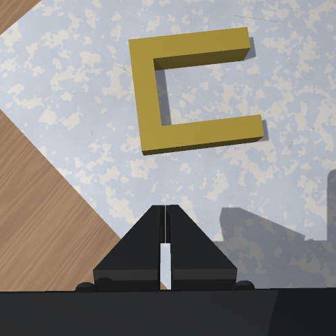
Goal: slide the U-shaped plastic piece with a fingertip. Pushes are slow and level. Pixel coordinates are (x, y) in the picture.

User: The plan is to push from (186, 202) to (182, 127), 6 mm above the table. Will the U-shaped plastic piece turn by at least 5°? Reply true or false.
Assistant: false
